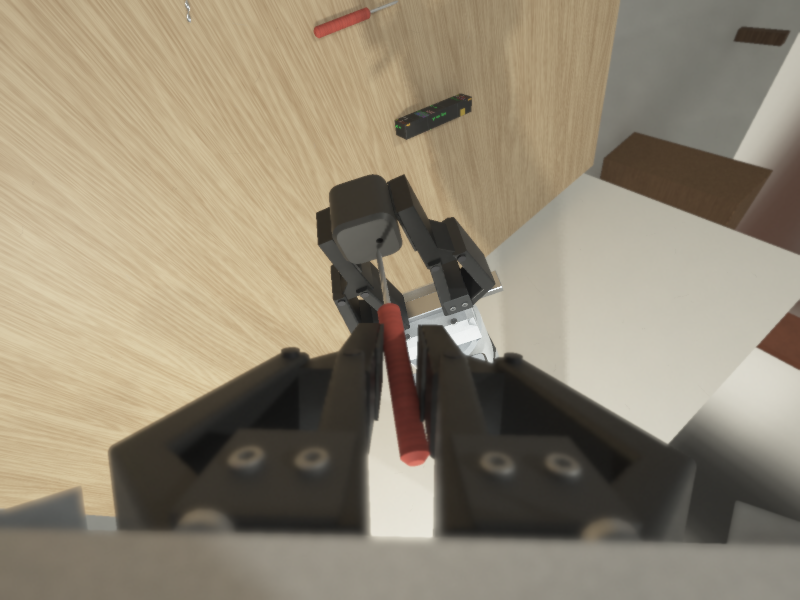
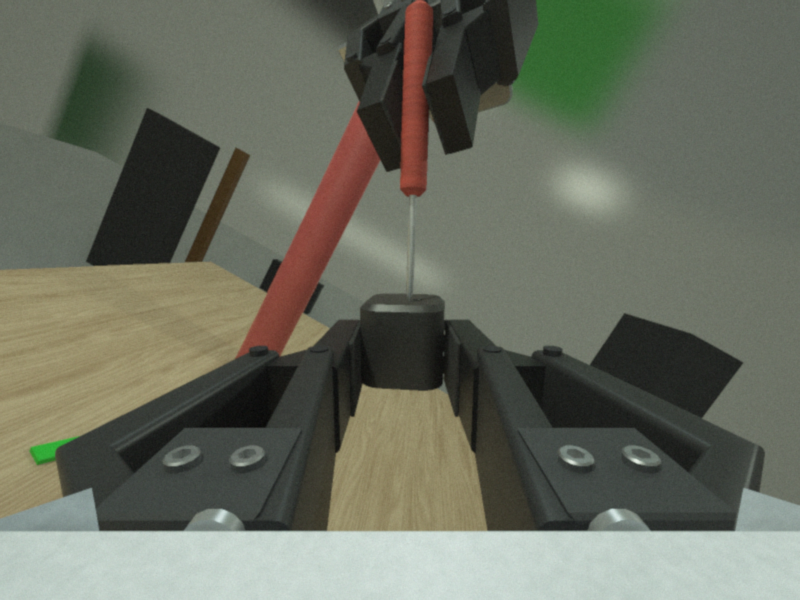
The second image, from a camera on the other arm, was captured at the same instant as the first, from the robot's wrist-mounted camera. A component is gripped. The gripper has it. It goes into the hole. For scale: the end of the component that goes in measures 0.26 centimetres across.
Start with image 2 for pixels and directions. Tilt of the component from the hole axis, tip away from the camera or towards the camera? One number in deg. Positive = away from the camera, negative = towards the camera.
-6
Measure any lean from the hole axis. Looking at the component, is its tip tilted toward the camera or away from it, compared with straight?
toward
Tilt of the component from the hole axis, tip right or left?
Left
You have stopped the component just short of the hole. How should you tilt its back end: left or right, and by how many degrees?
Left, 2°
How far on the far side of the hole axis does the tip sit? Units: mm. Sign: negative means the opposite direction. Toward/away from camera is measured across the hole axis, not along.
-4.7
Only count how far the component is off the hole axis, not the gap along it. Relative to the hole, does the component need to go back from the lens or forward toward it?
Back from the lens, 4.7 mm.
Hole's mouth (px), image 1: (379, 240)
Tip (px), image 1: (377, 249)
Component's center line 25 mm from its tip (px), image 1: (384, 287)
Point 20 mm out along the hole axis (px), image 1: (386, 274)
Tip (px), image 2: (409, 301)
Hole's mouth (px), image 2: (417, 299)
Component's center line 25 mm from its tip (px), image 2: (411, 227)
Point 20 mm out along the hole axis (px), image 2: (418, 242)
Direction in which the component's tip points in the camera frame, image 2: [-0.03, 1.00, 0.07]
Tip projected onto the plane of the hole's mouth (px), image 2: (409, 301)
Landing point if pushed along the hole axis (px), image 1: (377, 249)
